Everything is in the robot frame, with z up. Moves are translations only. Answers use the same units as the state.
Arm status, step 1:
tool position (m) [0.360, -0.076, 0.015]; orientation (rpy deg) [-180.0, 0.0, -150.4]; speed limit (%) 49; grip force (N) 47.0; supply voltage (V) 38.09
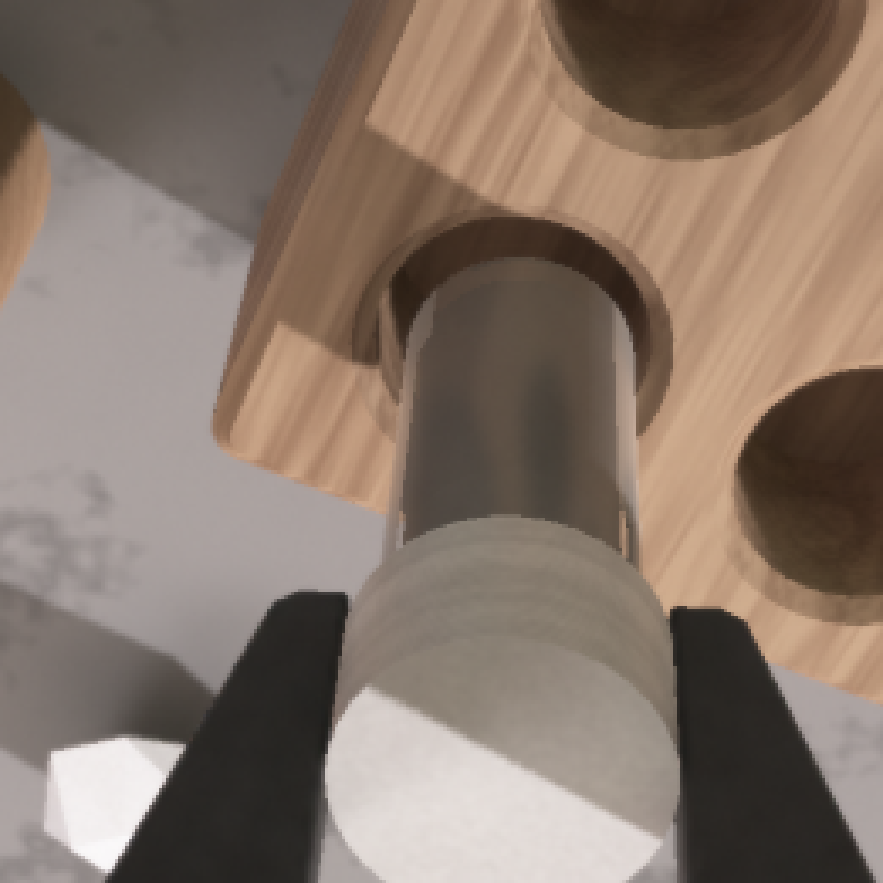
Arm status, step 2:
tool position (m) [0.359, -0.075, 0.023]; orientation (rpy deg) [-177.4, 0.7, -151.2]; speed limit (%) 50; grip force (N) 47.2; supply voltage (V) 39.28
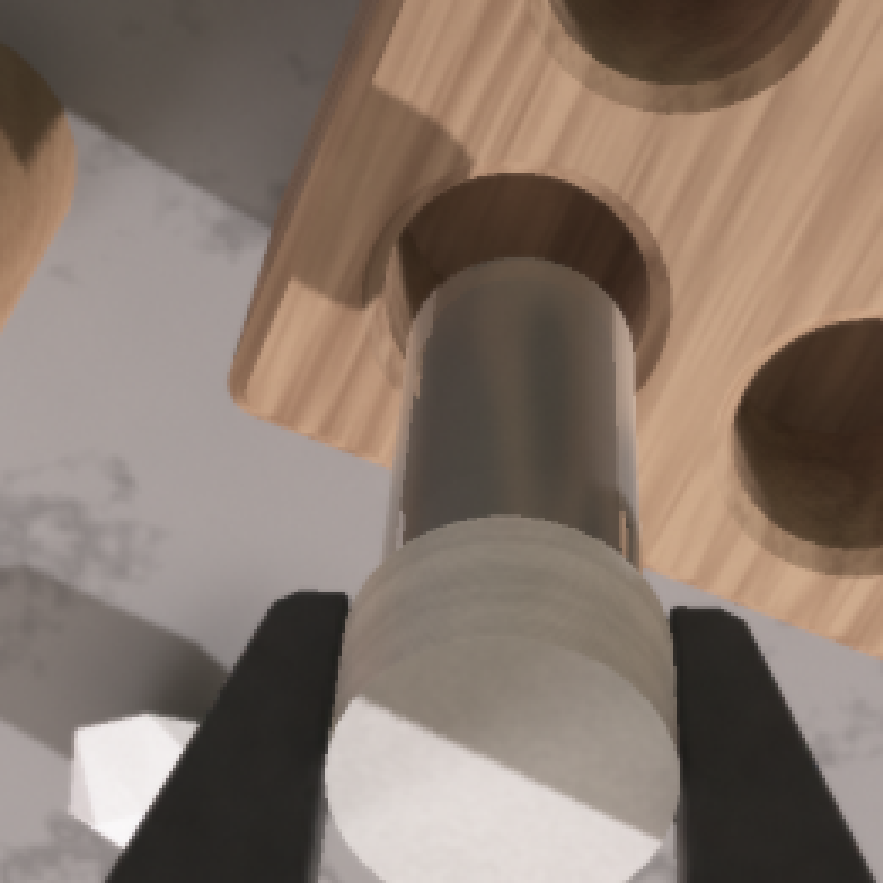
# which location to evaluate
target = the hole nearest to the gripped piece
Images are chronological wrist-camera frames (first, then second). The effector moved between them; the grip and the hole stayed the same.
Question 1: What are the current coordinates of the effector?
[0.359, -0.075, 0.023]
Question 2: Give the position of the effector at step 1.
[0.360, -0.076, 0.015]
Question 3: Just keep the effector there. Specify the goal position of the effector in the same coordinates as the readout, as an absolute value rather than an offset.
[0.359, -0.075, 0.023]
